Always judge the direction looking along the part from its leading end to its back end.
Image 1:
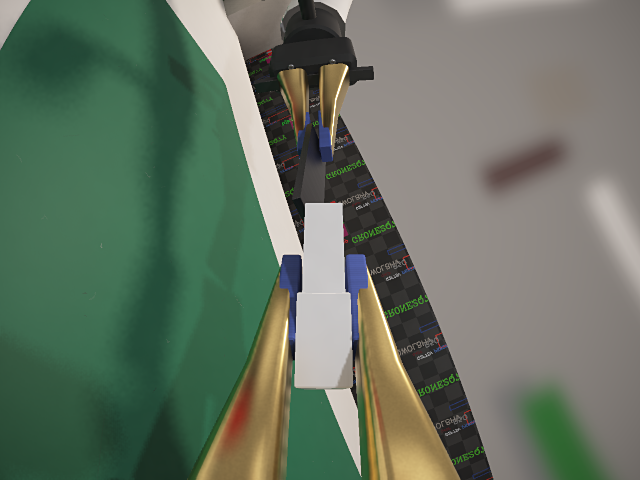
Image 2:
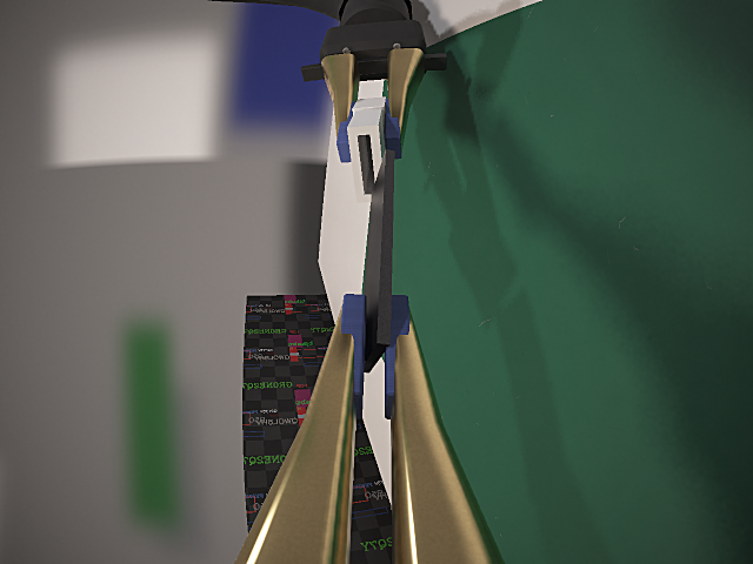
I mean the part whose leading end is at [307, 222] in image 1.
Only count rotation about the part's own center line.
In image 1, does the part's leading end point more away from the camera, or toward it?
Toward
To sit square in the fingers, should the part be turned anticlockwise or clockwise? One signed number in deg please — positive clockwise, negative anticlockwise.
12
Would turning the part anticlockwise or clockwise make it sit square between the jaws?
Clockwise
